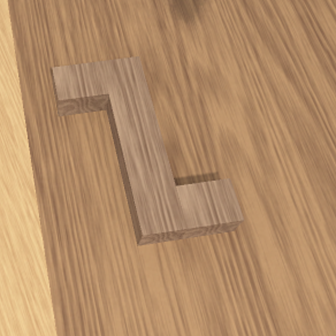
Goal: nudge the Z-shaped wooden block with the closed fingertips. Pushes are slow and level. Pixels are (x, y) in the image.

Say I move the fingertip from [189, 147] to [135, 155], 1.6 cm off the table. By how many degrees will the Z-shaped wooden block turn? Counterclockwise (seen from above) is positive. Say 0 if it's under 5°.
-15
